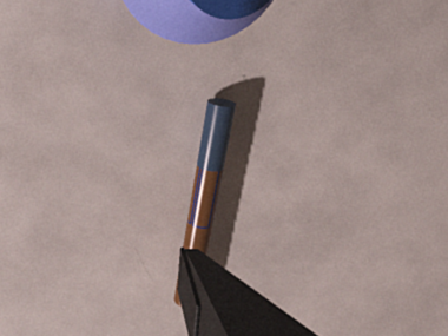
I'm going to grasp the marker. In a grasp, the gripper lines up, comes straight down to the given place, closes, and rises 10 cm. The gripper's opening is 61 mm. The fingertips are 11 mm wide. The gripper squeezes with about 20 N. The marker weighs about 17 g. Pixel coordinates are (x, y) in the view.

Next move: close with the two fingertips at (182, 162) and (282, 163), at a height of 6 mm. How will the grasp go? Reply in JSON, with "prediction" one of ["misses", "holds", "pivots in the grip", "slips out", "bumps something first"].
{"prediction": "holds"}
